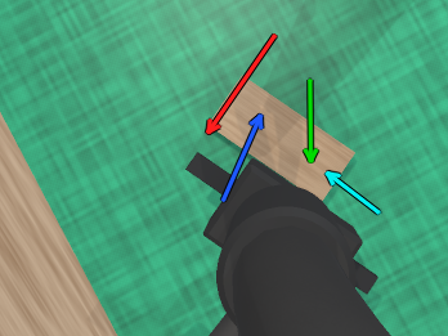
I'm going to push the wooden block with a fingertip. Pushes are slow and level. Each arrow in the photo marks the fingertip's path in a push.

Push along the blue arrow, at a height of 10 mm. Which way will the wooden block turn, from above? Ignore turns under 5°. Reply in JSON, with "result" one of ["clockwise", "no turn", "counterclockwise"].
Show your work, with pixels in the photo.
The push goes from (223, 199) to (260, 116).
In the photo, it goes mostly up.
The center of mass is at (281, 137).
The push's line passes left of the center of mass.
Pushing up, left of the center of mass, turns it clockwise.
Answer: {"result": "clockwise"}
